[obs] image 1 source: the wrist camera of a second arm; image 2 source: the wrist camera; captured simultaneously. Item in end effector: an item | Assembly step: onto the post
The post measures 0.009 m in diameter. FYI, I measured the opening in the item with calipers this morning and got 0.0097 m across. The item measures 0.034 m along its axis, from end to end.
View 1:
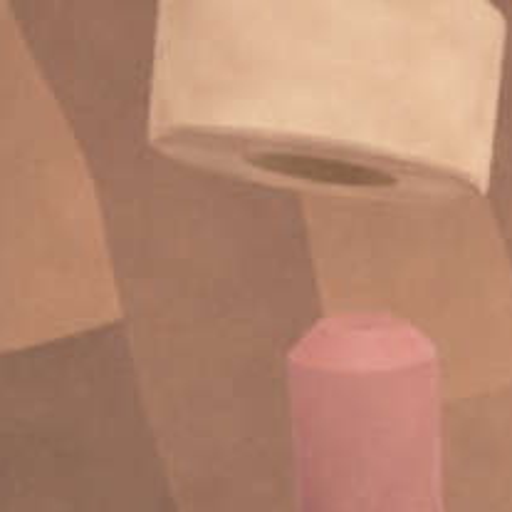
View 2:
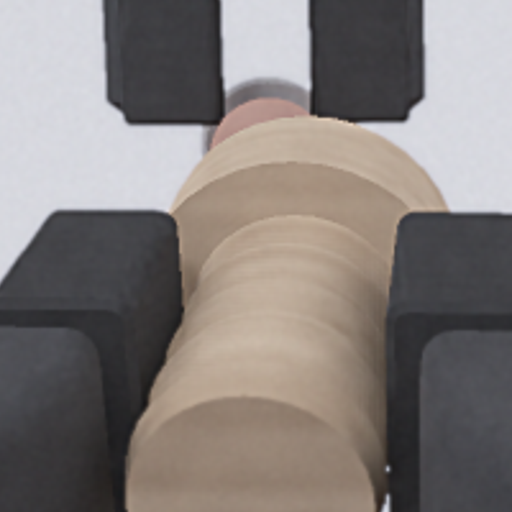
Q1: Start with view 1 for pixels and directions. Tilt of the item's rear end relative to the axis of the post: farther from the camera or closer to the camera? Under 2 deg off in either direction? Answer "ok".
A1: farther

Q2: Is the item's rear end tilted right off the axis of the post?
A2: yes

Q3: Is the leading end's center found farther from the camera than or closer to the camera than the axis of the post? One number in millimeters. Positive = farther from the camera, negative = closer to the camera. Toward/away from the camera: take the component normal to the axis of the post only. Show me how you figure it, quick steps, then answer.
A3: Leading end at (320, 170), post at (360, 321)
Gap along the axis ≈ 7.8 mm
Pushed straight on, it lands at (328, 299)
Its miss has a component of 23.1 px farther from the camera
Scale that way ≈ 3.31 px/mm
Offset = 23.1 / 3.31 = 7.0 mm
So: 7.0
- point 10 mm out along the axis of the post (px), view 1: (350, 145)
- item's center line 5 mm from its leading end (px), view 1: (328, 86)
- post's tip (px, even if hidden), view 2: (270, 158)
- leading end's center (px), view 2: (313, 257)
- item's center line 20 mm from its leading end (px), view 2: (281, 384)
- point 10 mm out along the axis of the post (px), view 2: (270, 164)
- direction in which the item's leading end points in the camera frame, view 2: [0.01, -0.42, 0.91]
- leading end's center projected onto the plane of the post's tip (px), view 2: (309, 247)

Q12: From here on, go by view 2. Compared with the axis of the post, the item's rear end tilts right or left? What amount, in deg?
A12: 7 deg left

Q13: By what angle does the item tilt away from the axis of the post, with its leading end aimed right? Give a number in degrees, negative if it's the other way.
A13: 7
